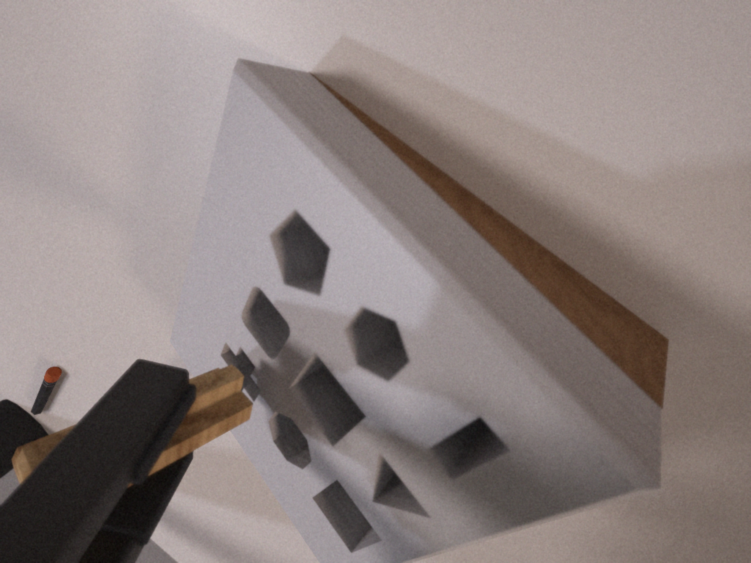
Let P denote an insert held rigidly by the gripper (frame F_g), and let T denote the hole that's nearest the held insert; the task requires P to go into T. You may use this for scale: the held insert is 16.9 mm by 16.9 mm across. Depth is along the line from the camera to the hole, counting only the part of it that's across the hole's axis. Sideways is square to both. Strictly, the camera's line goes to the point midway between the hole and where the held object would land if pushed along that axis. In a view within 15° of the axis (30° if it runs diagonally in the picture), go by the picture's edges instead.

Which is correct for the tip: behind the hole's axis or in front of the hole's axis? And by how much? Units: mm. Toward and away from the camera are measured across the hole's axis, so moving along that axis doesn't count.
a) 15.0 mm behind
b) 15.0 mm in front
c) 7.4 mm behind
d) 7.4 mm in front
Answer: d
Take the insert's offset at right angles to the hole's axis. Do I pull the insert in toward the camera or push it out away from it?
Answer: Push it out away from the camera, 7.4 mm.
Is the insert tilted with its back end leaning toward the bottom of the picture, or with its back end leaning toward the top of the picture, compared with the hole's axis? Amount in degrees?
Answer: 5° up
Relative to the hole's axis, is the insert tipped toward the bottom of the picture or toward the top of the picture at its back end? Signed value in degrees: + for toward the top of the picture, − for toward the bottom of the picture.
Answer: 5
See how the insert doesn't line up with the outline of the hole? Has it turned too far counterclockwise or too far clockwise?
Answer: counterclockwise
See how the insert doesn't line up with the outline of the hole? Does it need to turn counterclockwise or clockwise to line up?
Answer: clockwise
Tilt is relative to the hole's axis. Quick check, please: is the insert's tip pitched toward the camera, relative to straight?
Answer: No
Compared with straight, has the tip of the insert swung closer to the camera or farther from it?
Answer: farther
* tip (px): (237, 391)
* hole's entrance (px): (239, 372)
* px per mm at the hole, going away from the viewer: 1.5
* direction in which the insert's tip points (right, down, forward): [0.60, -0.19, 0.78]
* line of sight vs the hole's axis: 65°
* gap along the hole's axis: 6.6 mm
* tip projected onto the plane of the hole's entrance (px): (256, 379)
